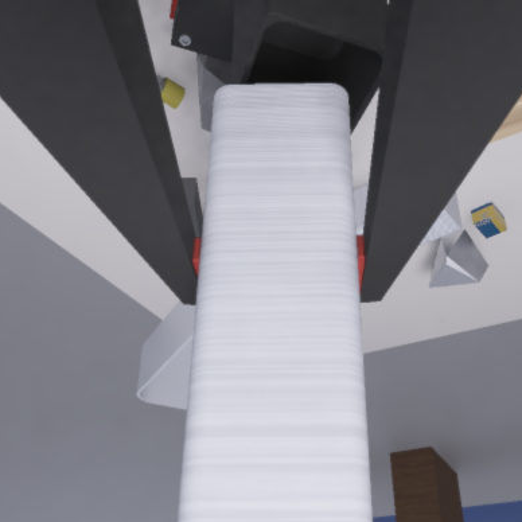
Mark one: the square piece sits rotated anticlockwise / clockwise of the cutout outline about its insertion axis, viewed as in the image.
anticlockwise
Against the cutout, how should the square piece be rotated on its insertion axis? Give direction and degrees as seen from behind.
Clockwise 21°
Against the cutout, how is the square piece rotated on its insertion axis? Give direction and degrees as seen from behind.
Anticlockwise 21°
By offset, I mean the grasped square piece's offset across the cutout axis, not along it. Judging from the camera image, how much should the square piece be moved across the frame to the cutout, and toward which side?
8.5 mm toward the right
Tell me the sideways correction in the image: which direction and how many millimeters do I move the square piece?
Right, 8.5 mm
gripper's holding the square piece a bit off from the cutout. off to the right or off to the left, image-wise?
to the left
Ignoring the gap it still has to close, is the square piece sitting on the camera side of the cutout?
Yes
